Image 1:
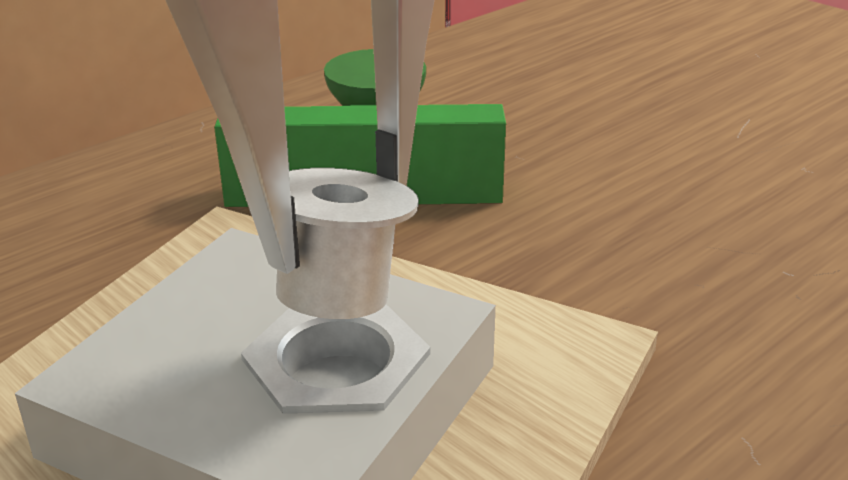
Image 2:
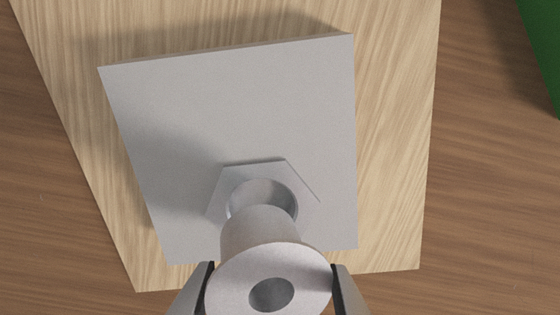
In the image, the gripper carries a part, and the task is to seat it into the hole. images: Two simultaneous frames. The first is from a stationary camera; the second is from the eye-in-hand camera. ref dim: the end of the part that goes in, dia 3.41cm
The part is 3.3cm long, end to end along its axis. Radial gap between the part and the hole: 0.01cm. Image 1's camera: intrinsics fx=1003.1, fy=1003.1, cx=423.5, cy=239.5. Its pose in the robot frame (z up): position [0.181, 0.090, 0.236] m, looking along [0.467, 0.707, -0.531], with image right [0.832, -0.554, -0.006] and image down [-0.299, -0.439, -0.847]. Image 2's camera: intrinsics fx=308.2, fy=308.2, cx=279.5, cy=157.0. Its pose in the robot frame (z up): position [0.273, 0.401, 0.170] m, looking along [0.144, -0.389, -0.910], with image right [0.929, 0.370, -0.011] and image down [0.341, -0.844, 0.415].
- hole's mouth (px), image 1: (335, 349)
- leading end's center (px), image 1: (332, 293)
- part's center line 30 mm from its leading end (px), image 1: (339, 201)
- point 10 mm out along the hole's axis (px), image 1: (334, 324)
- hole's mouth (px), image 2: (261, 209)
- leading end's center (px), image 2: (258, 237)
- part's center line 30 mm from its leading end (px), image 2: (270, 289)
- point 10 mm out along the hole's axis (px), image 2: (260, 221)
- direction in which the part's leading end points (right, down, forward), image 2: [-0.20, -0.40, 0.90]
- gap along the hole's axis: 21.6 mm
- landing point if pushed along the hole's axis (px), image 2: (261, 209)
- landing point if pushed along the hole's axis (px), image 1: (335, 349)

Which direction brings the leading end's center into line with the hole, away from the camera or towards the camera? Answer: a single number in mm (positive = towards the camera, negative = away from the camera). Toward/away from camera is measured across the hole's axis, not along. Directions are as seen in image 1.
0.0

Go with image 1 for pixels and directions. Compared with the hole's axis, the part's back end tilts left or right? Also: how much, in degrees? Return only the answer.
right, 8°

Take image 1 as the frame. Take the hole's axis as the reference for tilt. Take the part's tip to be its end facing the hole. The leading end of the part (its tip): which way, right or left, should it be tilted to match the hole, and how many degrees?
Right, 8°

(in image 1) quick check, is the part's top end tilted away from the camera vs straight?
yes

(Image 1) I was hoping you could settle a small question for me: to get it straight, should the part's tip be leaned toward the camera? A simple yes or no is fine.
No
